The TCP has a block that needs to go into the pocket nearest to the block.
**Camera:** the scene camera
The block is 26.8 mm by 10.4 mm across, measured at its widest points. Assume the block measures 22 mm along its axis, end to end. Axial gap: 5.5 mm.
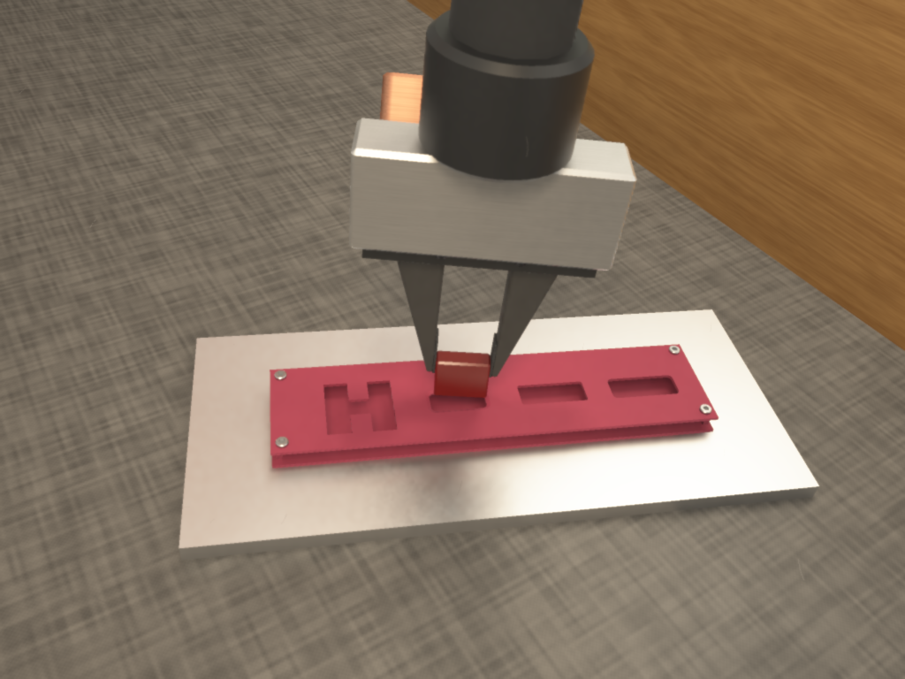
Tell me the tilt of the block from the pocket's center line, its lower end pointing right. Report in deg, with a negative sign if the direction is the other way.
1

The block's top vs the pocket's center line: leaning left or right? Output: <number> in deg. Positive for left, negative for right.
1

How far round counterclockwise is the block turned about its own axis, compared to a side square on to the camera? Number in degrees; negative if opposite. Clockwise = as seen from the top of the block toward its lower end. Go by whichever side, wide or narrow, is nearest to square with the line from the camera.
4

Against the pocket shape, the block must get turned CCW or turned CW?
CCW

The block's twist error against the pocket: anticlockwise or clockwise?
The twist error is clockwise.

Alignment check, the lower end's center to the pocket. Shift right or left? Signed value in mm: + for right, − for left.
-1

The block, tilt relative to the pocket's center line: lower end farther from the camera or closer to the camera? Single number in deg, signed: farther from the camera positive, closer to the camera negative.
-5

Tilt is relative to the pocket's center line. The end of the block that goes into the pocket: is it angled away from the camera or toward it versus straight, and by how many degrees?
Toward the camera, 5°
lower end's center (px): (460, 390)
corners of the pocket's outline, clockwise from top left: (428, 392), (483, 389), (487, 406), (432, 410)
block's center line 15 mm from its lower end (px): (462, 368)
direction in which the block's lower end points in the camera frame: [-0.07, 0.79, 0.61]
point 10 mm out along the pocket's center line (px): (459, 385)
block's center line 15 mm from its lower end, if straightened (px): (462, 369)
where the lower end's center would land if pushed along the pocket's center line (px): (459, 398)
